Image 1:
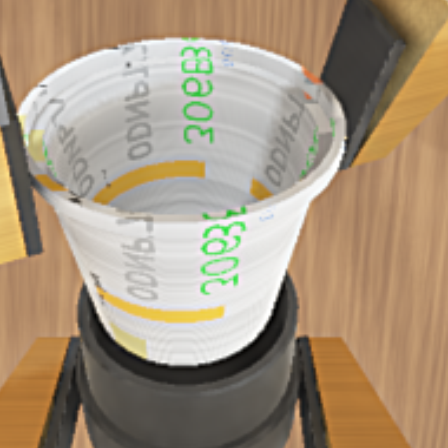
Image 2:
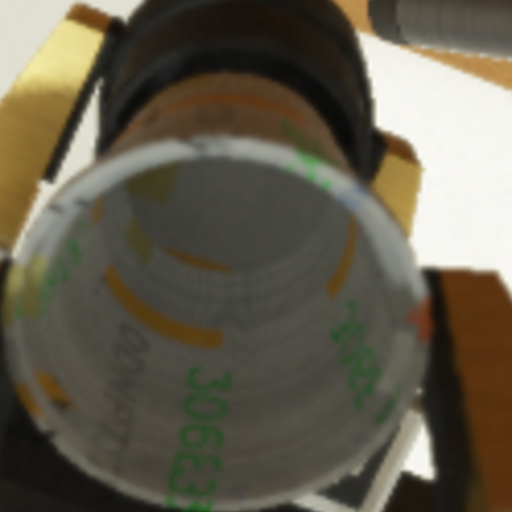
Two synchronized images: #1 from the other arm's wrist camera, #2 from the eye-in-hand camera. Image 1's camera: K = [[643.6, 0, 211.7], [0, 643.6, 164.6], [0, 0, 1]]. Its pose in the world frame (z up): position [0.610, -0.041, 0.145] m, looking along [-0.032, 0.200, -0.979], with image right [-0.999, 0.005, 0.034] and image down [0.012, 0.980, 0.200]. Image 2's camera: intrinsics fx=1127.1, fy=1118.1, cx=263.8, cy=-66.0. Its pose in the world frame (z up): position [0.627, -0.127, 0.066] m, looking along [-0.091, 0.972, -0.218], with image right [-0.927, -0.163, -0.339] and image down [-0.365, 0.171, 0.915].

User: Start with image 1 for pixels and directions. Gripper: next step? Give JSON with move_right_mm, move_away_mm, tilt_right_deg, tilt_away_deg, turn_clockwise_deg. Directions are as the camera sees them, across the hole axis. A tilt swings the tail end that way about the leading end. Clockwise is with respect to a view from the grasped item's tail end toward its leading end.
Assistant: {"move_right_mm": 0.3, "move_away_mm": 0.2, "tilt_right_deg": 0, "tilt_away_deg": 0, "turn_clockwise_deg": 0}

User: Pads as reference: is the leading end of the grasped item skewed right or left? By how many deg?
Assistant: 0 deg
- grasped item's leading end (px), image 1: [185, 289]
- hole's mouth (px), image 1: [188, 296]
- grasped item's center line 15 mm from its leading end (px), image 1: [183, 204]
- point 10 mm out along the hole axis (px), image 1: [187, 243]
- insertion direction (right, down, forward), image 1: [-0.01, 0.79, 0.61]
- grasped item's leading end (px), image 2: [228, 176]
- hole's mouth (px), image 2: [232, 168]
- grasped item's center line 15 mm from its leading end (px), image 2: [222, 250]
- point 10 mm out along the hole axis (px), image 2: [229, 214]
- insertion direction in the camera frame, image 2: [0.00, -0.25, 0.97]
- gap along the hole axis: 2 mm
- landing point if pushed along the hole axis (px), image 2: [229, 168]
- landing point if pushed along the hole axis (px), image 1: [185, 298]
